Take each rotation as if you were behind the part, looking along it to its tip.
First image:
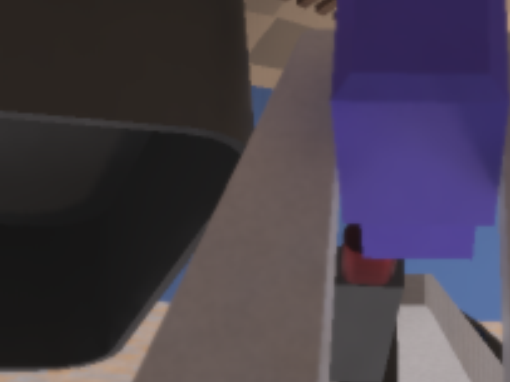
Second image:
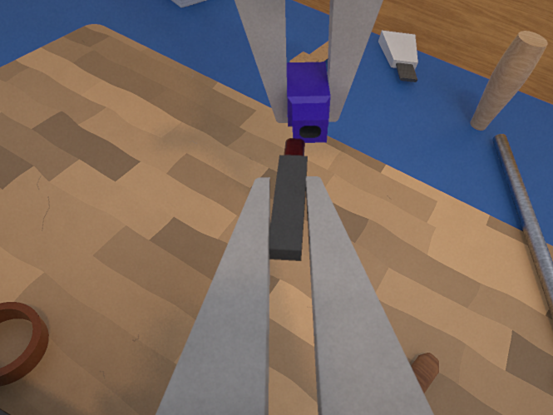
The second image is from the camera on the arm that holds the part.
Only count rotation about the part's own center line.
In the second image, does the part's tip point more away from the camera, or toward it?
away
